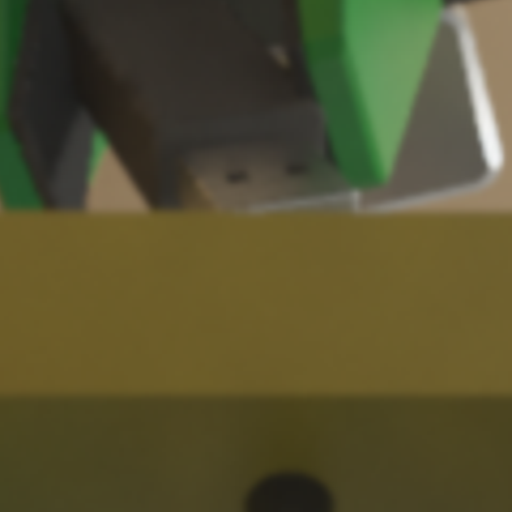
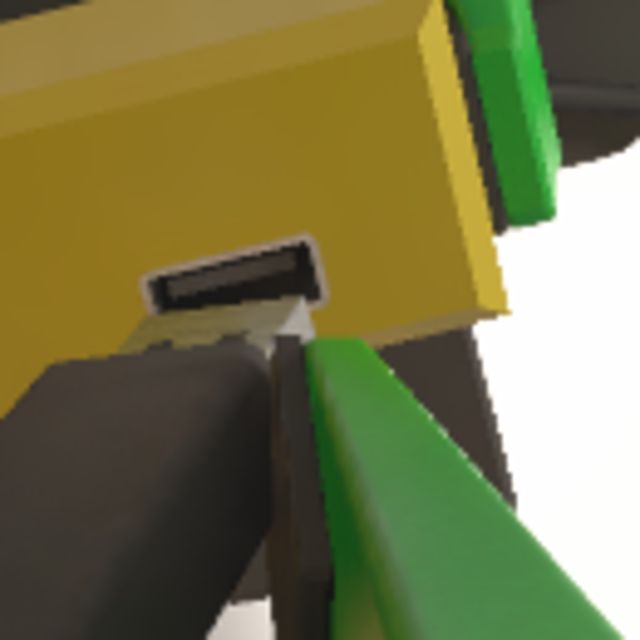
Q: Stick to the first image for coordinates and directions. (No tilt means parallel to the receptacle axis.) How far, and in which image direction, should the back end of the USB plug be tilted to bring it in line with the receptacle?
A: 21° to the right

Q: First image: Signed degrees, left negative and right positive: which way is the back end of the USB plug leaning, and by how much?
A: -21°

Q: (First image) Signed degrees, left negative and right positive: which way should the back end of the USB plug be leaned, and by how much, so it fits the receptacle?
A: +21°

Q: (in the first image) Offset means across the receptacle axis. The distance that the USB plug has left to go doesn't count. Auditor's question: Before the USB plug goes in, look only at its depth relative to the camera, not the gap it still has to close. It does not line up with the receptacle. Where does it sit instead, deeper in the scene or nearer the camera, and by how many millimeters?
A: Deeper in the scene, 2.9 mm
